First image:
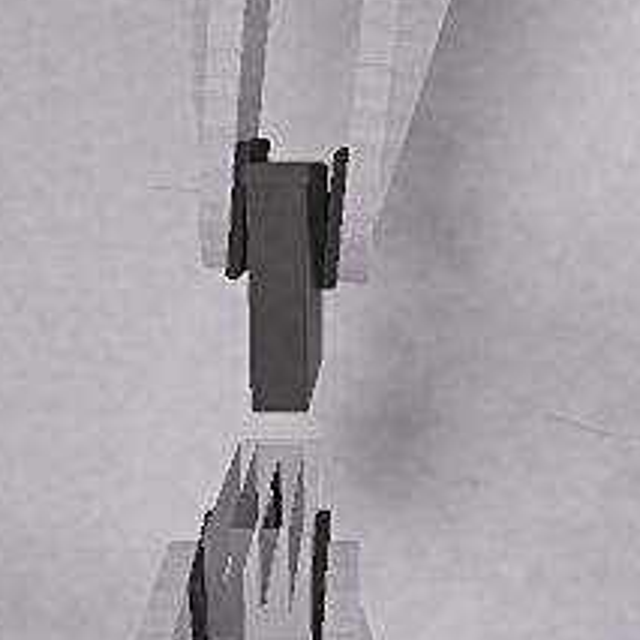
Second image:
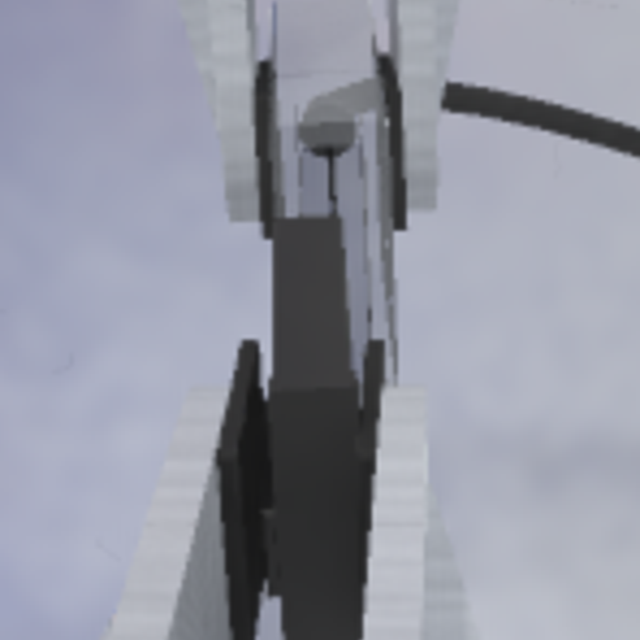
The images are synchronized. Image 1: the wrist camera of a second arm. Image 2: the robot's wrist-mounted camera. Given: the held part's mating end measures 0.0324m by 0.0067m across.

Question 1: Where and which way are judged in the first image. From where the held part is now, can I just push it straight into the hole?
No. Move the held part 2.8 mm left. Then guide it straight in.
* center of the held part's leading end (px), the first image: [290, 382]
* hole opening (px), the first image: [270, 481]
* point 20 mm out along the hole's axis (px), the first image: [268, 333]
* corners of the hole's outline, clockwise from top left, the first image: [256, 444], [304, 444], [288, 529], [228, 529]
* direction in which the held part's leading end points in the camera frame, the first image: [0.00, 0.98, 0.18]
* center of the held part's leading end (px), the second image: [313, 353]
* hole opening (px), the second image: [337, 280]
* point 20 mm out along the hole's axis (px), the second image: [344, 389]
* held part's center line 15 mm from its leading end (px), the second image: [317, 451]
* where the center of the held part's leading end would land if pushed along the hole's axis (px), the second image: [311, 282]
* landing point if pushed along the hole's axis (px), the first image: [292, 482]

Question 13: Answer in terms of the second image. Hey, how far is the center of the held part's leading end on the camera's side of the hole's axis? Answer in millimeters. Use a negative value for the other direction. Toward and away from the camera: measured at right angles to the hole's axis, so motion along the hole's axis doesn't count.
0.0

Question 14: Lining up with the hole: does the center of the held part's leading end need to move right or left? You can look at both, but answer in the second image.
right

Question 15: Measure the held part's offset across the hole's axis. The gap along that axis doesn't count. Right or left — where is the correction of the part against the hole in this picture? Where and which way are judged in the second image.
Right

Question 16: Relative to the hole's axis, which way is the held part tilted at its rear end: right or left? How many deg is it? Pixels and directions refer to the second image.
0°
